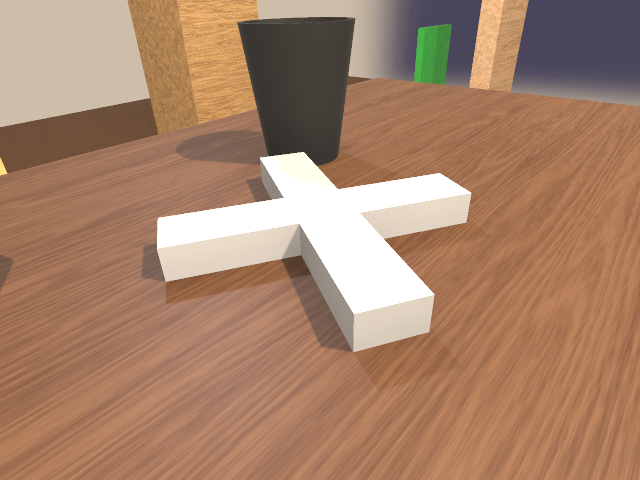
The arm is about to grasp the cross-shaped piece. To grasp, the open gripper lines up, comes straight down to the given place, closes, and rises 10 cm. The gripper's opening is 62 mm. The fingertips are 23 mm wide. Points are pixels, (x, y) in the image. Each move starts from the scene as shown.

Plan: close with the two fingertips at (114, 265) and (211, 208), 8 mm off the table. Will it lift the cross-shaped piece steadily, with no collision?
No

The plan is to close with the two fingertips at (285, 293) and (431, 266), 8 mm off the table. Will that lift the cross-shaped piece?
Yes

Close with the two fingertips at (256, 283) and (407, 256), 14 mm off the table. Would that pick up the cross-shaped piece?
Yes

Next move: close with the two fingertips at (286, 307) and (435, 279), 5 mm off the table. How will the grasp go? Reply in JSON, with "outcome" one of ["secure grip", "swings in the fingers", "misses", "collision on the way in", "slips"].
{"outcome": "secure grip"}

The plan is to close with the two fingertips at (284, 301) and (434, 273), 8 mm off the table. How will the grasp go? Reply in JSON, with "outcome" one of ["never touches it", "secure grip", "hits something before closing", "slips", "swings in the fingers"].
{"outcome": "secure grip"}

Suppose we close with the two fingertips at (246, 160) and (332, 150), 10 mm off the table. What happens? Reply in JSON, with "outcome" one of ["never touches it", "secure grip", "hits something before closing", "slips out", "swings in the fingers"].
{"outcome": "hits something before closing"}
